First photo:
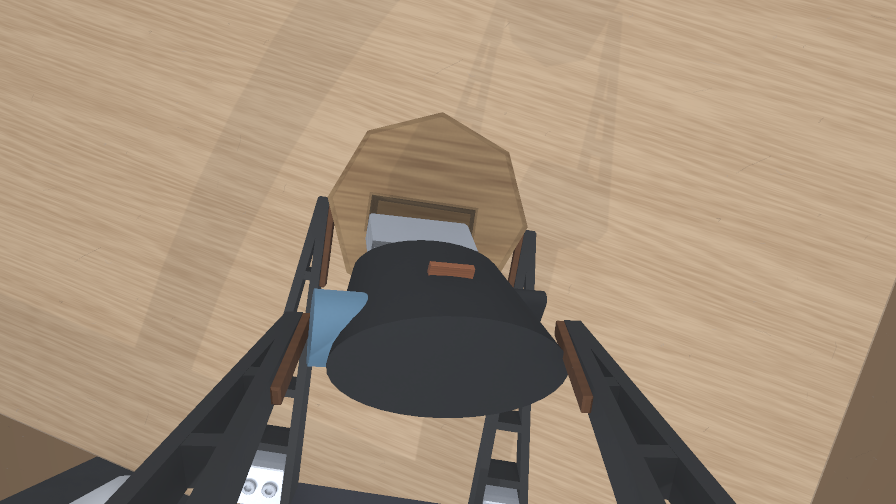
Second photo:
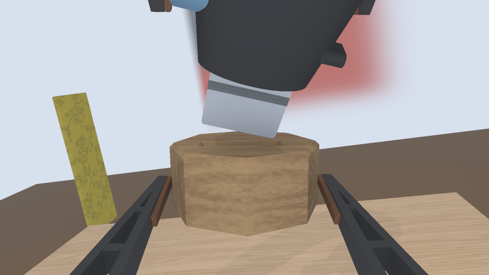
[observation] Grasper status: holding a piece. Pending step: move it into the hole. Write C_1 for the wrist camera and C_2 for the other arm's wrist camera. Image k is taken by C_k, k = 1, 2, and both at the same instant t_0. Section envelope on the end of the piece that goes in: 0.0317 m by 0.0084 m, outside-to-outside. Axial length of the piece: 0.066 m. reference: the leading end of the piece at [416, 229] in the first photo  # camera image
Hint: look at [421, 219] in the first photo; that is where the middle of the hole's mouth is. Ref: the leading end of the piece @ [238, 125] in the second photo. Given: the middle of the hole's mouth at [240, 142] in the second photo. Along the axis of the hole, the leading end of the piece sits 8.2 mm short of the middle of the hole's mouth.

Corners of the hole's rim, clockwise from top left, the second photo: [202, 140], [278, 139], [281, 144], [199, 145]
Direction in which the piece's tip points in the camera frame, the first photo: [-0.17, -0.52, 0.84]
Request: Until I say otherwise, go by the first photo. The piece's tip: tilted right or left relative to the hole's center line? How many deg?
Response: 9° left
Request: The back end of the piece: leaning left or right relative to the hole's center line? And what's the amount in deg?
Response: 9° right
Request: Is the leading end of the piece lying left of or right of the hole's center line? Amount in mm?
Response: 1.4 mm left
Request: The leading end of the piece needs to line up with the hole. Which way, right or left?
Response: Right
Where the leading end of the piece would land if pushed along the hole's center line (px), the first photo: [417, 230]
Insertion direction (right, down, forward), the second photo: [0.01, 0.98, 0.17]
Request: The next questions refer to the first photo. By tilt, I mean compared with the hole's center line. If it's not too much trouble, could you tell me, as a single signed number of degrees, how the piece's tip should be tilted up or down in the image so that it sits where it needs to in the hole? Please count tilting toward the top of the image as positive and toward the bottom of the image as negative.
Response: -31°
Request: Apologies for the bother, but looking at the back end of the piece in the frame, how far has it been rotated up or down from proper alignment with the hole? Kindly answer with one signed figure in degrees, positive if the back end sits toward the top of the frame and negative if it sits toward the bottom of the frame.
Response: -31°
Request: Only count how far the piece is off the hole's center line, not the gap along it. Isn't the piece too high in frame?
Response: No
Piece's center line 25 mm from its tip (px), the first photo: [427, 272]
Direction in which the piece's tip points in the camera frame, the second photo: [-0.22, 0.75, 0.62]
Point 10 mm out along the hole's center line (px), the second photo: [240, 120]
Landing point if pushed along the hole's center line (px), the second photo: [238, 144]
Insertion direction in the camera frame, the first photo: [-0.03, -0.01, 1.00]
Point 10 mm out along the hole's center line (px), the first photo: [420, 218]
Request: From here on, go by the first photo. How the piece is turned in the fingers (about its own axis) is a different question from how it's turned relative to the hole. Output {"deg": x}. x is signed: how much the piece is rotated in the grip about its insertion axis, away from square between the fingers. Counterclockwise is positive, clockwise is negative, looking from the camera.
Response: {"deg": -10}
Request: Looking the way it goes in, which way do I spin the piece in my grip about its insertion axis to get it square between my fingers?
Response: Counterclockwise
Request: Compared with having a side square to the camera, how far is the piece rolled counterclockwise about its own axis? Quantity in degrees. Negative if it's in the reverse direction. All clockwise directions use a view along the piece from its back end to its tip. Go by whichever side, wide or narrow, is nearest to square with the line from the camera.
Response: -24
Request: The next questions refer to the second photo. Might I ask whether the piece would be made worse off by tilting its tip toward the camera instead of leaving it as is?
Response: No
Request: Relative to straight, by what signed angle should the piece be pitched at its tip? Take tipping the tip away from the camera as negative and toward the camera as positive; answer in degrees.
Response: +30°
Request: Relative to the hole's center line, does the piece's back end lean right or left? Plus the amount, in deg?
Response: 13° right
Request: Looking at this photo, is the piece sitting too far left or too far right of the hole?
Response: It's sitting too far left.
